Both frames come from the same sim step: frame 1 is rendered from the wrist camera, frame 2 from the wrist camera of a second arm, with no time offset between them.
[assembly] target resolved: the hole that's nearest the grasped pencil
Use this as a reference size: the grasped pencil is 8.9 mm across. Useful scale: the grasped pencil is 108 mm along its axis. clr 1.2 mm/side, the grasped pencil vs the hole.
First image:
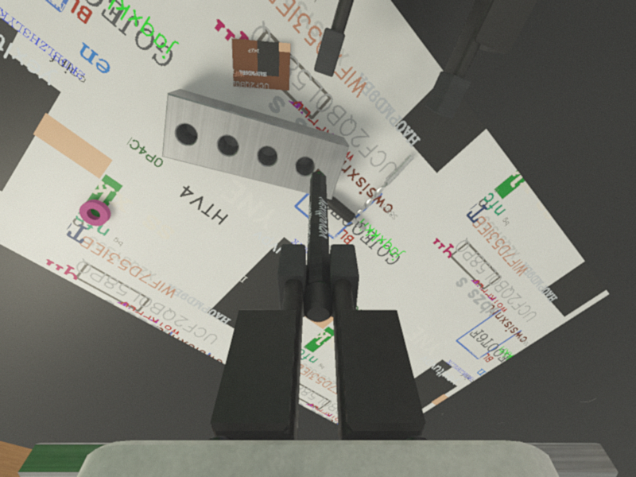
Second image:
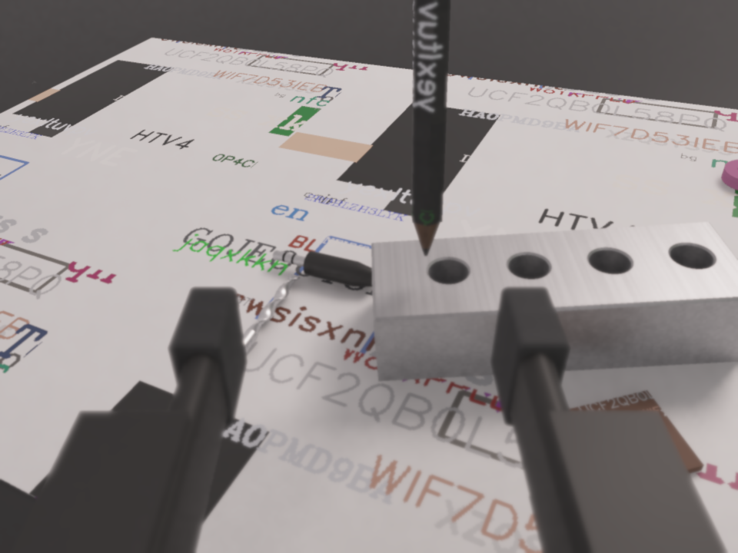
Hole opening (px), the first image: (305, 166)
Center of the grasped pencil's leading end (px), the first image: (318, 169)
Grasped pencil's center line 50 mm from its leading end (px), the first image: (318, 215)
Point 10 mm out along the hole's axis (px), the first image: (306, 171)
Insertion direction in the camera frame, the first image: [-0.08, -0.48, 0.87]
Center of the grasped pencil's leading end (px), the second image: (425, 255)
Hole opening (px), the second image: (448, 270)
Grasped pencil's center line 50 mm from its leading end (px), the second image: (430, 65)
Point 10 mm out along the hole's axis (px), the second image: (448, 241)
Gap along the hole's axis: 7.7 mm
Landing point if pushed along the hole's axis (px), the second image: (426, 277)
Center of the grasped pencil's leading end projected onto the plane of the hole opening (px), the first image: (317, 165)
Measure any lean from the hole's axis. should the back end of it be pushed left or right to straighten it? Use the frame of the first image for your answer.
right
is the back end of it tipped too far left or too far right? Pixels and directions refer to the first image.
left
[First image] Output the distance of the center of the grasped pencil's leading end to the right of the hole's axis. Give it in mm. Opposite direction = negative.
6.9
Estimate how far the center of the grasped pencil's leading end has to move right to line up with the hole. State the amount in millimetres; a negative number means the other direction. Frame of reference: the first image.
-6.9
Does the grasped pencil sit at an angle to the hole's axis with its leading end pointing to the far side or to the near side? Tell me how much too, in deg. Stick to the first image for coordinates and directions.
Near side, 6°
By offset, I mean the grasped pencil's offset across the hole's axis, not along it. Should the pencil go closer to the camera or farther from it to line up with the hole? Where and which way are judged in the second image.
Farther
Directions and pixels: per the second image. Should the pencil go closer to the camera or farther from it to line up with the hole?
Farther
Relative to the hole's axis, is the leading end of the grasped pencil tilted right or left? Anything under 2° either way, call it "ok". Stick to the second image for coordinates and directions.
ok
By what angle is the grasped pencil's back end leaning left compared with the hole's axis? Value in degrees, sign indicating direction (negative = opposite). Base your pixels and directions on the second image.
-2
